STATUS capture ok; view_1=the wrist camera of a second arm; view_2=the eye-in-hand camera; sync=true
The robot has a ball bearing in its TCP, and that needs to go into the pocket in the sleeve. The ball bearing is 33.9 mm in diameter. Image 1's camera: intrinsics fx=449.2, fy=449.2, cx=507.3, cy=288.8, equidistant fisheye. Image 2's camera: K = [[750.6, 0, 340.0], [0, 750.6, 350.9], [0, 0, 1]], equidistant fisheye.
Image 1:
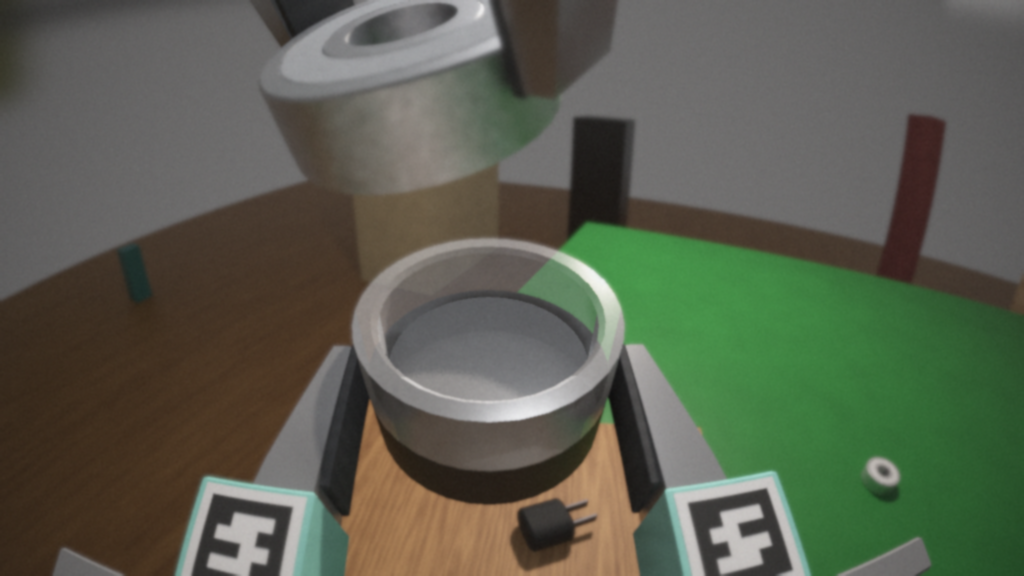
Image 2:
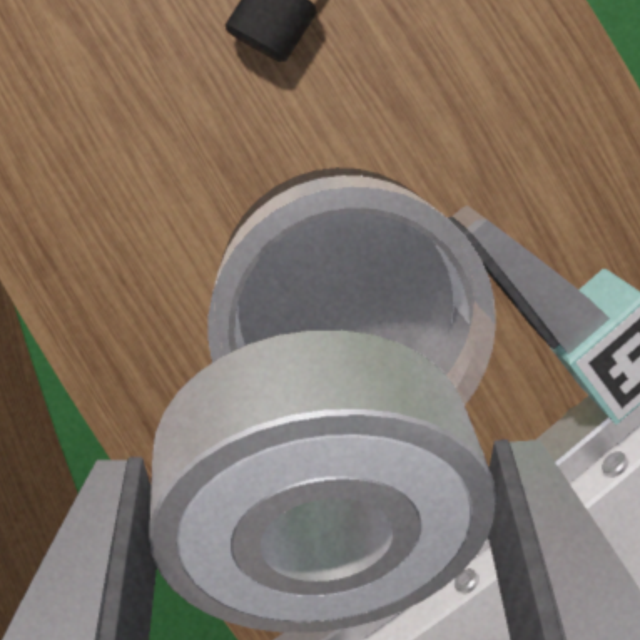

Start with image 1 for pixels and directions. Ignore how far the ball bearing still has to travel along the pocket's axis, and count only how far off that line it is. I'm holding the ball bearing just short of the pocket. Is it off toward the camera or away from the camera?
It's off away from the camera.

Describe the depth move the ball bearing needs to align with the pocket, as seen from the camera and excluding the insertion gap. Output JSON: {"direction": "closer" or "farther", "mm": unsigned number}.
{"direction": "closer", "mm": 3}

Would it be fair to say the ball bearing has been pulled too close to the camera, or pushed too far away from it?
pushed

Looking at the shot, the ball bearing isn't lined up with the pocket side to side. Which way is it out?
Left

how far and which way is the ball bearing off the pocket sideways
8 mm left

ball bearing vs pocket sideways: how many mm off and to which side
8 mm, left

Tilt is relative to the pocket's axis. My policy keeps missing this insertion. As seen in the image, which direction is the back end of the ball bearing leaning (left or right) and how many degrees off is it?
Left, 10 degrees

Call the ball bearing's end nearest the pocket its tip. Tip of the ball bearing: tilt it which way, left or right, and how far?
10° to the left

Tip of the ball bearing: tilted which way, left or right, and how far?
10° to the right

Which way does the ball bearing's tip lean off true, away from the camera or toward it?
Away
